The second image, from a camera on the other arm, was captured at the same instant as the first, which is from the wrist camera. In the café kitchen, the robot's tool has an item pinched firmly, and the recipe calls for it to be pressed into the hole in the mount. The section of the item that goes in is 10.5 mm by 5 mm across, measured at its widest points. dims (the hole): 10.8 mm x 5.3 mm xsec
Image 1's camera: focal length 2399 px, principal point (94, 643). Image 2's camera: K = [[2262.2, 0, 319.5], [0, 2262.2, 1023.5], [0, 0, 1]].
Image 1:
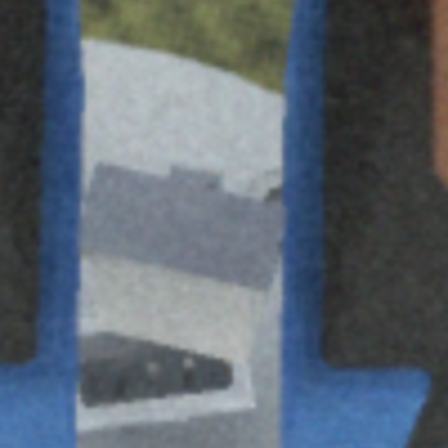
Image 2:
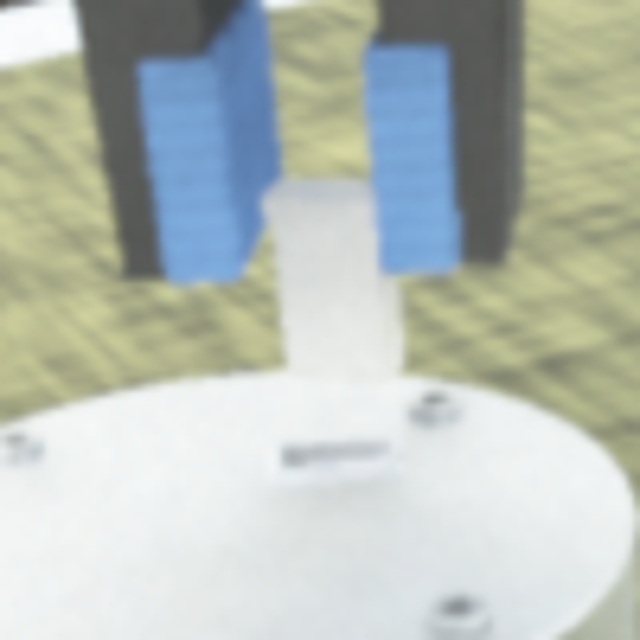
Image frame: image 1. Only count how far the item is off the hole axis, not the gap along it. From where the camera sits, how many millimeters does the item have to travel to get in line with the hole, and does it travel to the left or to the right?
2 mm, to the left
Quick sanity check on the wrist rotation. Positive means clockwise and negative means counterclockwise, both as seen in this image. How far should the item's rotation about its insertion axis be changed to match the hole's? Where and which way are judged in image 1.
-22°
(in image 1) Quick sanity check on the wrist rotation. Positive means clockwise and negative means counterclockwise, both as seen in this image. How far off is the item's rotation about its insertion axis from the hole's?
22°
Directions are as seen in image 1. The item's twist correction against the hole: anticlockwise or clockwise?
The twist correction is anticlockwise.
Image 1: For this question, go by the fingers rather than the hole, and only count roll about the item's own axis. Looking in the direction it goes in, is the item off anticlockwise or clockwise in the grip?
clockwise
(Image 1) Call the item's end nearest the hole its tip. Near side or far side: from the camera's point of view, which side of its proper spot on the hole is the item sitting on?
Far side
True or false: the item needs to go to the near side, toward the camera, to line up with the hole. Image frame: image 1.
True
